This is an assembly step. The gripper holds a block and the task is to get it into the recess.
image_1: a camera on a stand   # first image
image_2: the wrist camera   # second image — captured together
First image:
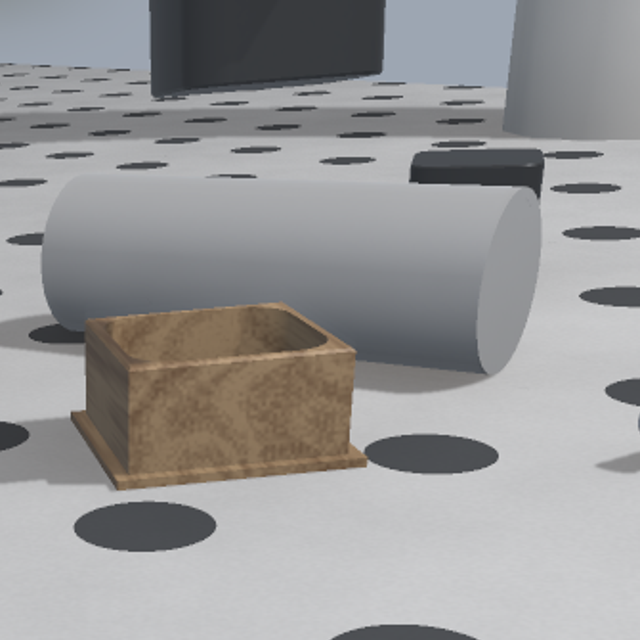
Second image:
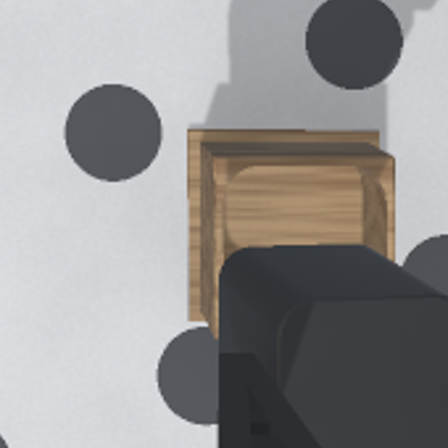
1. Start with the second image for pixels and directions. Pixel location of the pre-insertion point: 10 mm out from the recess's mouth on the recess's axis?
x=322, y=265
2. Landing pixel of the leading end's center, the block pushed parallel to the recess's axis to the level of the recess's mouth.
x=252, y=265
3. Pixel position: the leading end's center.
x=302, y=331
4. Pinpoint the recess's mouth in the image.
x=305, y=248
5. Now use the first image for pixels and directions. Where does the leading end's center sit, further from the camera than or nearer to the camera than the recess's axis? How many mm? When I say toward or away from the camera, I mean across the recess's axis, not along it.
nearer, 7.7 mm
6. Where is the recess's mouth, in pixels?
x=211, y=332
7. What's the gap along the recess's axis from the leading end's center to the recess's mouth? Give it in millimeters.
31.6 mm
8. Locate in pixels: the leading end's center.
x=262, y=86
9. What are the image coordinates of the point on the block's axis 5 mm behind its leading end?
x=262, y=41
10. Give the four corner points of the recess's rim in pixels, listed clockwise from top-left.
x=95, y=320, x=277, y=304, x=341, y=346, x=137, y=365
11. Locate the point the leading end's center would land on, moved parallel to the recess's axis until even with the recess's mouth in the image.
x=251, y=345
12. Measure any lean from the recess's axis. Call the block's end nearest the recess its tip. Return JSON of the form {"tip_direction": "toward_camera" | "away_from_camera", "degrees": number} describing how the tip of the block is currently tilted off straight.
{"tip_direction": "toward_camera", "degrees": 6}
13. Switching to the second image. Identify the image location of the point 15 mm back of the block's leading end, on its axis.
x=347, y=372
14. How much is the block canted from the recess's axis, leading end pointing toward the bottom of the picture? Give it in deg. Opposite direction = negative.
0
